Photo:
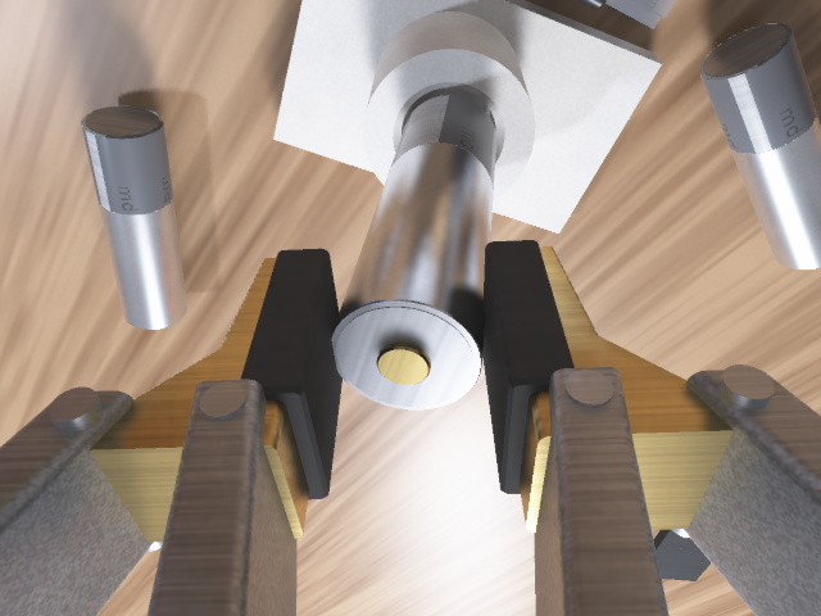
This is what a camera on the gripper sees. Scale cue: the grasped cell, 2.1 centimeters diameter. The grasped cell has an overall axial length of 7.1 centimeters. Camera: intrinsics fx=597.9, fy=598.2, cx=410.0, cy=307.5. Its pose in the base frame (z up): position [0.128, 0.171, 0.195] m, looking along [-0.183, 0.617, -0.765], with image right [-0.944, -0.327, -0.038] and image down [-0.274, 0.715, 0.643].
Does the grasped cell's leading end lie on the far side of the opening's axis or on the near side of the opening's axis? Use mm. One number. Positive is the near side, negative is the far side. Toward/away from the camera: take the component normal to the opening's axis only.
+0.2

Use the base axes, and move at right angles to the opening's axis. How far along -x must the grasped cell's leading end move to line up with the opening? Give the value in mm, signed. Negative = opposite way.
-0.1

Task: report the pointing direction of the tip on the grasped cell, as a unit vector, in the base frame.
[-0.09, -0.03, -1.00]

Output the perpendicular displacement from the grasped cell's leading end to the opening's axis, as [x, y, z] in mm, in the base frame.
[0.1, 0.3, 0.0]

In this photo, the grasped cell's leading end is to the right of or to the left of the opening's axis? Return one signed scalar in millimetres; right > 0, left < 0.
+0.2
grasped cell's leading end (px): (449, 140)
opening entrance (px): (448, 138)
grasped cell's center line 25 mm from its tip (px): (438, 196)
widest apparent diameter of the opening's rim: 96 px
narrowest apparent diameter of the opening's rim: 90 px
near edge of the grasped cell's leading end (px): (448, 94)
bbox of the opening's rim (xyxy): [401, 90, 496, 181]
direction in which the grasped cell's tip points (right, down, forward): [0.14, -0.64, 0.76]
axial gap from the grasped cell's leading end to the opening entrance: 2.0 mm
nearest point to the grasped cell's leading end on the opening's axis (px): (448, 142)
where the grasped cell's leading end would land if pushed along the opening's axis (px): (449, 137)
